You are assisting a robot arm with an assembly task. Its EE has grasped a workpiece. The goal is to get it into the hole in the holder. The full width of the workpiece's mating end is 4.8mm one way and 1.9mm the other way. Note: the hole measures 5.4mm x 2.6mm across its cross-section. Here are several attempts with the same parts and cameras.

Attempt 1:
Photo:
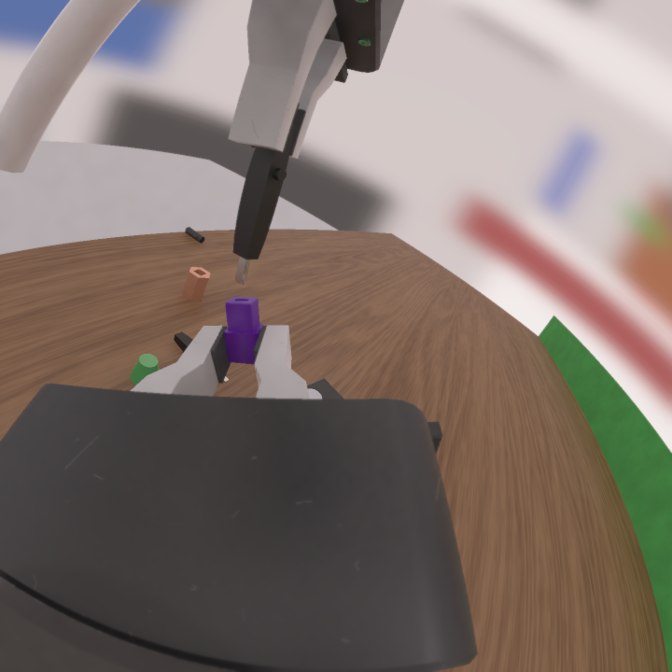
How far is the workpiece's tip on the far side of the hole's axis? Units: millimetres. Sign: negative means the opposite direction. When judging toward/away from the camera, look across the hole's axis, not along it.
-1.2
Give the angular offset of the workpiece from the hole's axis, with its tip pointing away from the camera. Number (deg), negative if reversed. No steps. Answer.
6.0
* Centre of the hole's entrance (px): x=241, y=299
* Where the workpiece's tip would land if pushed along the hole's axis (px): x=241, y=300

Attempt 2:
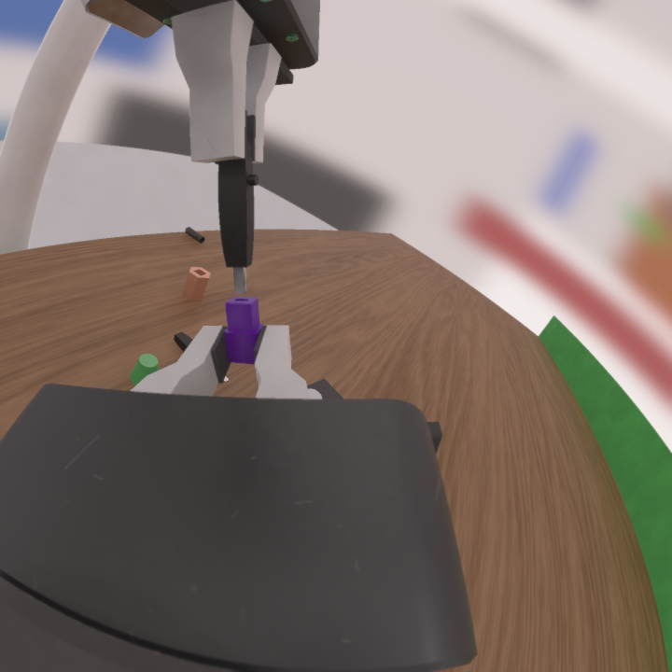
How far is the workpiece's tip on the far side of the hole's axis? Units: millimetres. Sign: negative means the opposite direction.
0.0
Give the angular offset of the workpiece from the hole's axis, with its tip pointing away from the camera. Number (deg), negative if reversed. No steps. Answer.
0.0
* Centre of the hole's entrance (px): x=241, y=299
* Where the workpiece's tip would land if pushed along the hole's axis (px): x=241, y=299

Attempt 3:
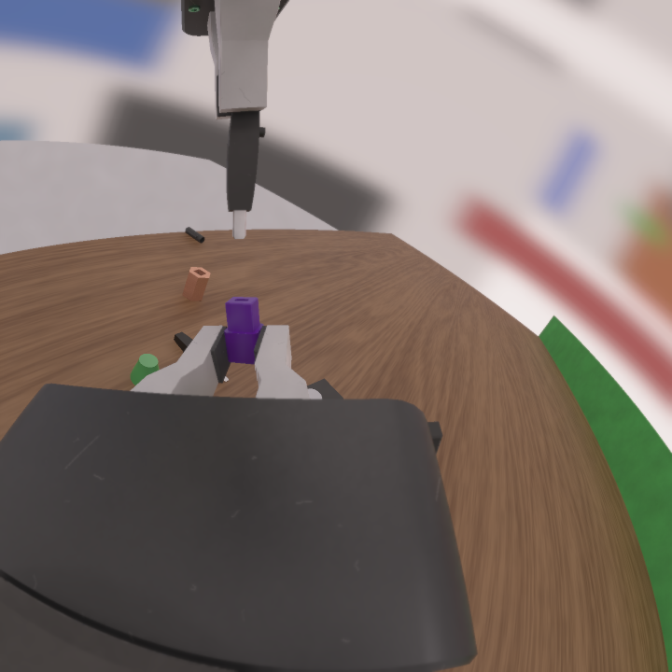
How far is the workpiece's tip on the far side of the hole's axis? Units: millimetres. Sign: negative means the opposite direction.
1.2
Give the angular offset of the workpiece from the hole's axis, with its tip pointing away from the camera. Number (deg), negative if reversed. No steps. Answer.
-8.4
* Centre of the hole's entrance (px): x=241, y=299
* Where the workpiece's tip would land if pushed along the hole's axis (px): x=242, y=298

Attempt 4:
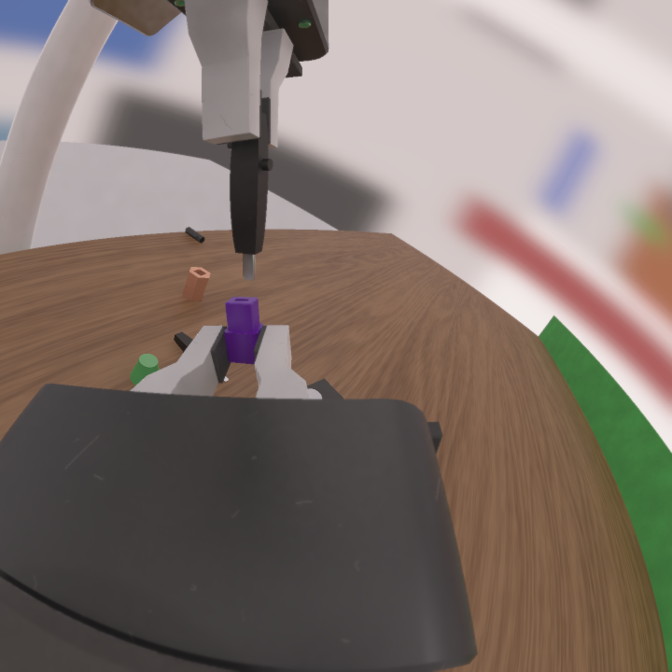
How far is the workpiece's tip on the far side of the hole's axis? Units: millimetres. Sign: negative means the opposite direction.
-1.6
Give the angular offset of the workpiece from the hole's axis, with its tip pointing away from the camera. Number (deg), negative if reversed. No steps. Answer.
5.3
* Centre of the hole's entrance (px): x=241, y=299
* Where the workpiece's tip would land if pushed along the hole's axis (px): x=250, y=300

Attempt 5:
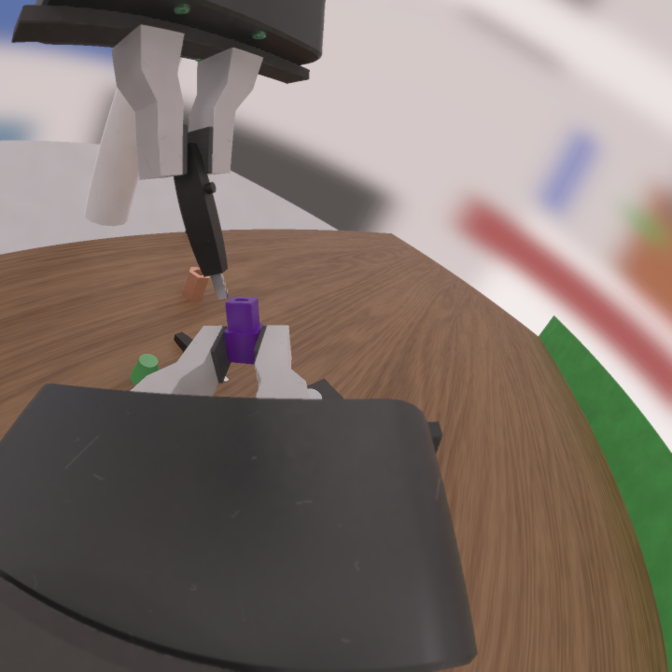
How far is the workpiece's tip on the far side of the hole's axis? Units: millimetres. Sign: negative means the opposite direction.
2.8
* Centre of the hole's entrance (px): x=241, y=299
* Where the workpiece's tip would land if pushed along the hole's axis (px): x=223, y=299

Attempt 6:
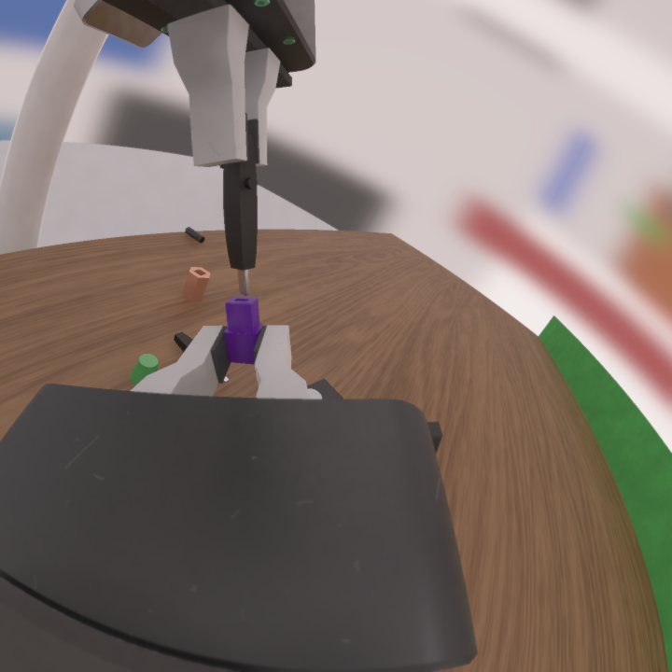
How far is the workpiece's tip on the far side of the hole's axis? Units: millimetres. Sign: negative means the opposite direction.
1.6
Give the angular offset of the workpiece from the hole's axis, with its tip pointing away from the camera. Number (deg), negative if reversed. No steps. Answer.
0.0
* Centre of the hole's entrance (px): x=241, y=299
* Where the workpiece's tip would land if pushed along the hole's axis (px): x=244, y=298

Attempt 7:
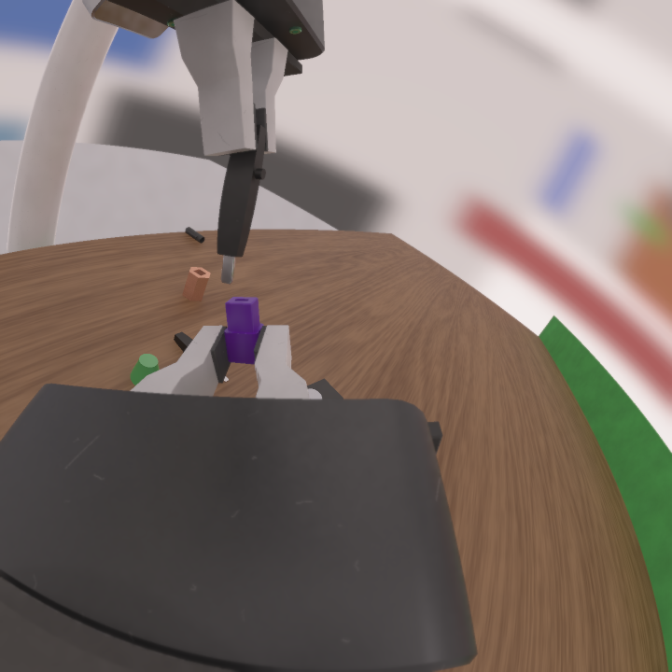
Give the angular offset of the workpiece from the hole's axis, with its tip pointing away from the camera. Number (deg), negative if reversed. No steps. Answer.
-4.1
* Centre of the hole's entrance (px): x=241, y=299
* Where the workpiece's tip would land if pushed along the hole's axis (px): x=228, y=300

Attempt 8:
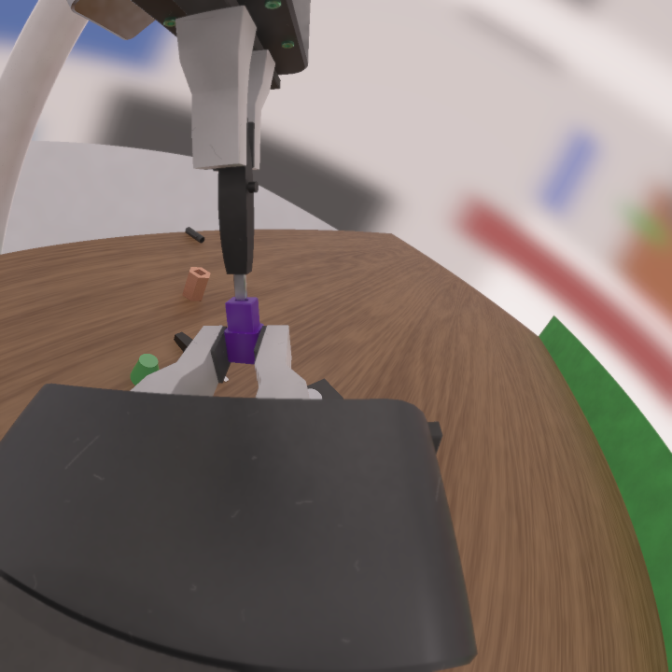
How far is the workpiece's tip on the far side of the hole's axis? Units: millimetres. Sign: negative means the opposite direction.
-0.2
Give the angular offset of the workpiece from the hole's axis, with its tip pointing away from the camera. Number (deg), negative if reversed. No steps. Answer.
0.0
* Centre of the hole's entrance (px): x=241, y=299
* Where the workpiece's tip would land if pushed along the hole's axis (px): x=241, y=300
